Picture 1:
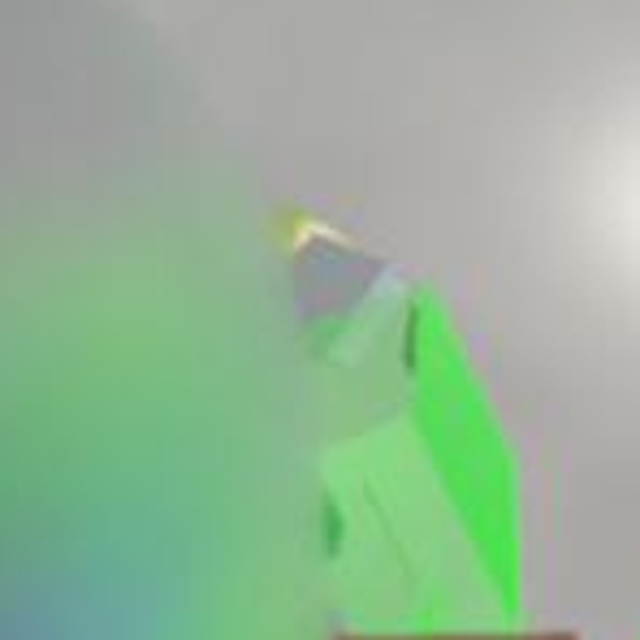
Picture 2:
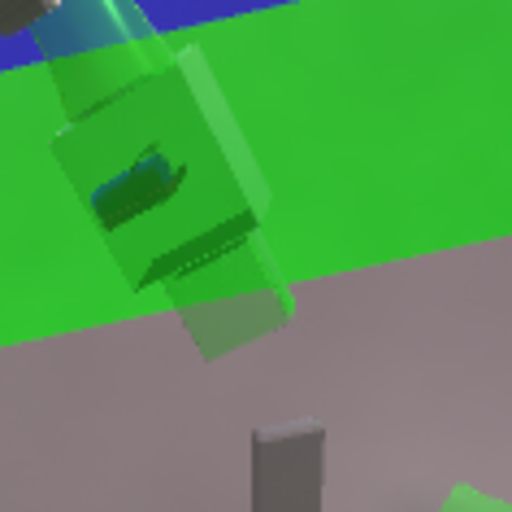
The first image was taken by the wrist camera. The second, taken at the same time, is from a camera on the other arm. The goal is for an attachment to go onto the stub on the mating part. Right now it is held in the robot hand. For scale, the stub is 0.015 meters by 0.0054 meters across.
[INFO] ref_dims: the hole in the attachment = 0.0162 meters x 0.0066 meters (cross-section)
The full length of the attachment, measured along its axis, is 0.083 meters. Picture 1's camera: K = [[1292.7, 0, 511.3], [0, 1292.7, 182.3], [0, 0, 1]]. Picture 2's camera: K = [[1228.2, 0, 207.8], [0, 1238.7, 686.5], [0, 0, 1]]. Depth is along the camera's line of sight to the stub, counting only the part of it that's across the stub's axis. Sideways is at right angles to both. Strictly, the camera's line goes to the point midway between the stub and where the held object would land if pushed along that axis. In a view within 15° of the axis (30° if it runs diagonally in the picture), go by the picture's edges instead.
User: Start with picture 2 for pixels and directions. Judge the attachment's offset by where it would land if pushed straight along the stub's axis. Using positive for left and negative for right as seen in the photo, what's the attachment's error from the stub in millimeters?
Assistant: +7.9 mm
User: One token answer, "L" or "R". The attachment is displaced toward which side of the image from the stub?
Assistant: L
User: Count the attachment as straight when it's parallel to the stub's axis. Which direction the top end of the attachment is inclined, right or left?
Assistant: It is inclined to the left.
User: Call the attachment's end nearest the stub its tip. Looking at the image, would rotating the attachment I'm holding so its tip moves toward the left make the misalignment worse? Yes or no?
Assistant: No
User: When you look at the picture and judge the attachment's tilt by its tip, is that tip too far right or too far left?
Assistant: The tip is too far right.
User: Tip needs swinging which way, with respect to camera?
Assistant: Away from the camera.
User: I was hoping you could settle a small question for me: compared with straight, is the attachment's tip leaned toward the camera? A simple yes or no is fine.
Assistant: Yes
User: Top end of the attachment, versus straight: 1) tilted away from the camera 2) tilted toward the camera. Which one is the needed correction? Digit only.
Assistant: 2
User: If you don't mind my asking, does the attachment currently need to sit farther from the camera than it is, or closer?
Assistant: closer
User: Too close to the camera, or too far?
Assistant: Too far.
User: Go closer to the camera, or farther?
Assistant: Closer.
